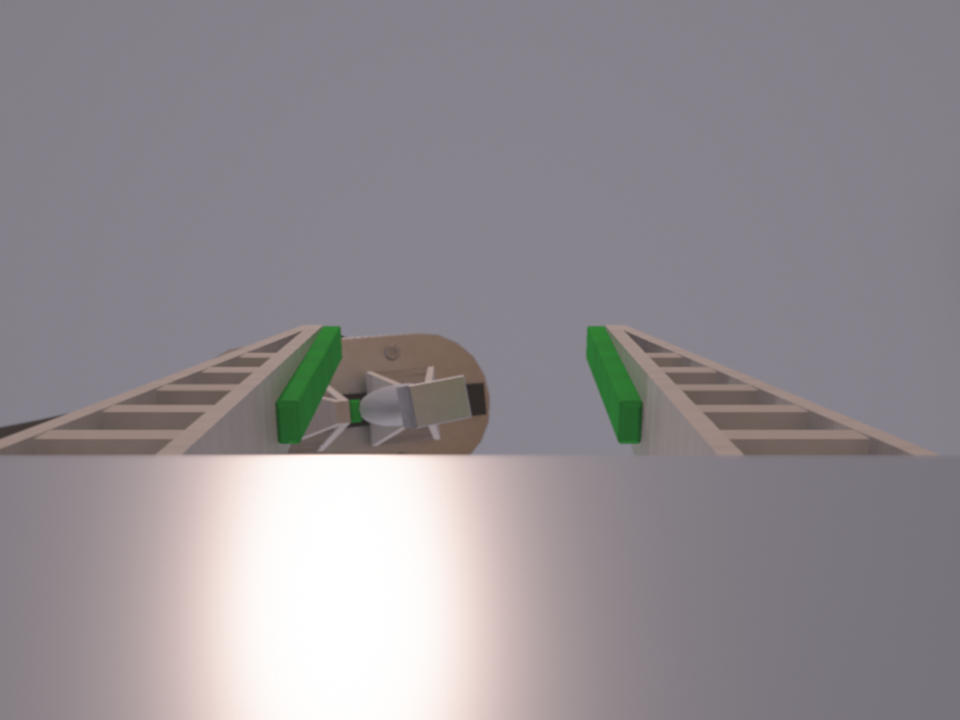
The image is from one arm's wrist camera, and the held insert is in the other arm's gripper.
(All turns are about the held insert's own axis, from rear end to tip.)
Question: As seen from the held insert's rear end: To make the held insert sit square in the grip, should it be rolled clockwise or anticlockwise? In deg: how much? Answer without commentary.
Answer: anticlockwise, 6 deg
